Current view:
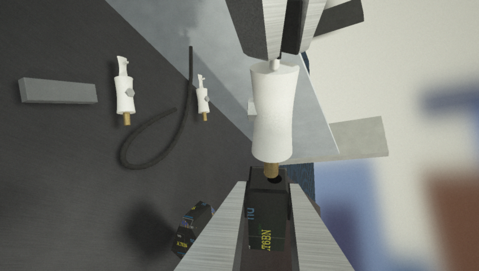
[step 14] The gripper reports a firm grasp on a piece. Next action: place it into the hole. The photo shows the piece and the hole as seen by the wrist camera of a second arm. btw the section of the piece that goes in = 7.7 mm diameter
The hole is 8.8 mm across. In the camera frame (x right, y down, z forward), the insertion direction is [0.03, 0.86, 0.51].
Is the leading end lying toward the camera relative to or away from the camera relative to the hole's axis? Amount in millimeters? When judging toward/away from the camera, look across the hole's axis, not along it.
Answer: Toward, 15.6 mm
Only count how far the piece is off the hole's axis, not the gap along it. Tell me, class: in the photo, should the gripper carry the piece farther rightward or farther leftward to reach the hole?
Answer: It should carry it farther rightward.
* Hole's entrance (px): (274, 178)
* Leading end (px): (271, 173)
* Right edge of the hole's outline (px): (281, 178)
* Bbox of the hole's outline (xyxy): [267, 173, 281, 183]
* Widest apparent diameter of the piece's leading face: 14 px
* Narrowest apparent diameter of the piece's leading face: 9 px
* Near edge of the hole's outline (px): (274, 183)
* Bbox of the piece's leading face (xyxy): [263, 169, 278, 178]
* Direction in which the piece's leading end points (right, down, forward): [0.03, 0.86, 0.51]
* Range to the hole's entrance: 15.5 cm
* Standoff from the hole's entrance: 17.1 mm
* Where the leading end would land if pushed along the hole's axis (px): (270, 196)
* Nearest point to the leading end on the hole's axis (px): (275, 156)
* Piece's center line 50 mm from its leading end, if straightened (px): (273, 84)
